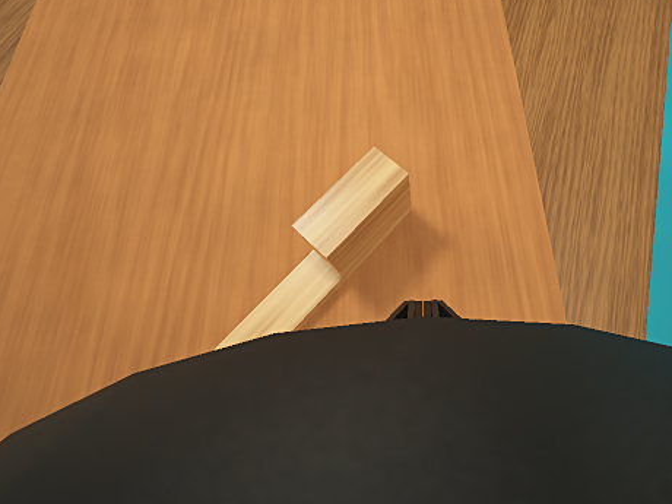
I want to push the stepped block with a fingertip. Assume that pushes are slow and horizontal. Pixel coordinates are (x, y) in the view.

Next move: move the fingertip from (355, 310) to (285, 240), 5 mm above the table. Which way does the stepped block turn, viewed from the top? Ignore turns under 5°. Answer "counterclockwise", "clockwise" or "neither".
clockwise
